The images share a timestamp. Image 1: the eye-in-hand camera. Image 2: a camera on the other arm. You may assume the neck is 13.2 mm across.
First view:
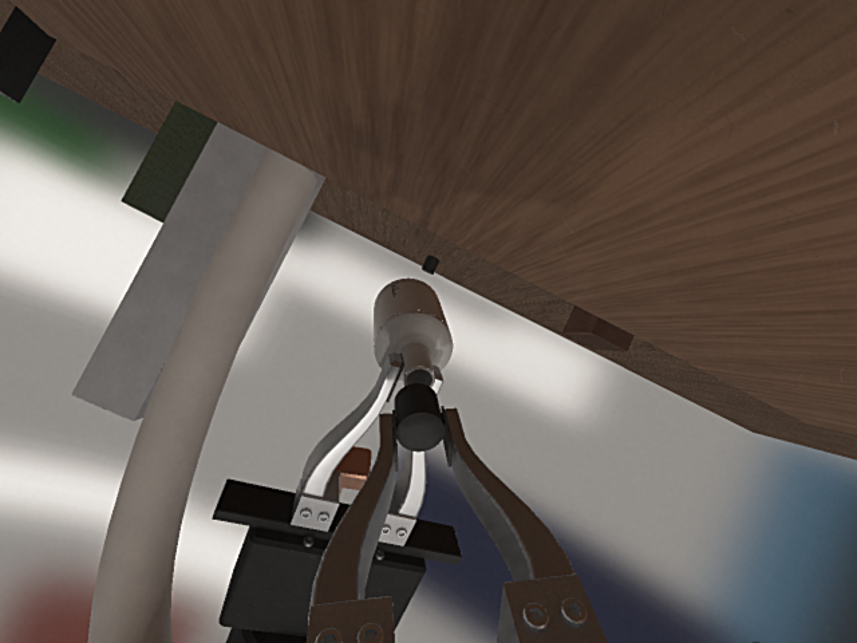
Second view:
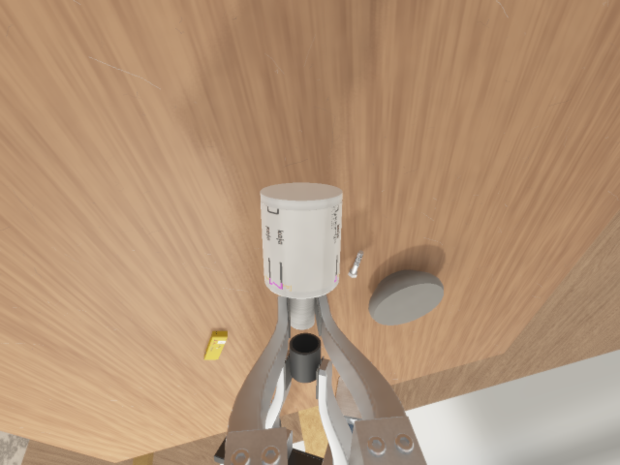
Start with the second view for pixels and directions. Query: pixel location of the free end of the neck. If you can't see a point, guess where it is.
(302, 322)
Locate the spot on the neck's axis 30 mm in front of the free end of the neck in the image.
(302, 367)
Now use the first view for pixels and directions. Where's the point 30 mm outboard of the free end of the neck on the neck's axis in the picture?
(427, 428)
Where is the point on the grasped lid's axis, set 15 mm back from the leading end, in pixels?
(419, 425)
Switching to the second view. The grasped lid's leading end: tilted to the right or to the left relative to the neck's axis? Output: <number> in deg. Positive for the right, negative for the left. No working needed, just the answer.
-1
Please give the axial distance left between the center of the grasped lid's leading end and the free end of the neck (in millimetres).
11.2 mm
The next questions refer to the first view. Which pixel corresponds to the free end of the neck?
(419, 380)
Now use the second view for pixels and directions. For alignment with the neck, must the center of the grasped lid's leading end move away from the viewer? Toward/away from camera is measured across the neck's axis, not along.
yes
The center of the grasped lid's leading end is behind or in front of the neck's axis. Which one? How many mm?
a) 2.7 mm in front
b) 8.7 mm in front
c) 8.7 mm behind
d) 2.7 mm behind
a
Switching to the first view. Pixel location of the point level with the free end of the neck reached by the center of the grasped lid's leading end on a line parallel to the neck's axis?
(413, 385)
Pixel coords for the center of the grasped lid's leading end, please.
(415, 401)
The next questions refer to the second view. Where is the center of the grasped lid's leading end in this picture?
(305, 343)
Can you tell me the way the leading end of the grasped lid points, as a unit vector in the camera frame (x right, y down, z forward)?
[-0.01, -0.93, -0.37]
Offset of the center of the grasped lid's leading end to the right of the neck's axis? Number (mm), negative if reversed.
1.7
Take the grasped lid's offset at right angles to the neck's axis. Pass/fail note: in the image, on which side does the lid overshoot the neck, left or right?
Right
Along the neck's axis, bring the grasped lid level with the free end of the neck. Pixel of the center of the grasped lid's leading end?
(305, 325)
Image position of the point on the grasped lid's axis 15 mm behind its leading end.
(305, 365)
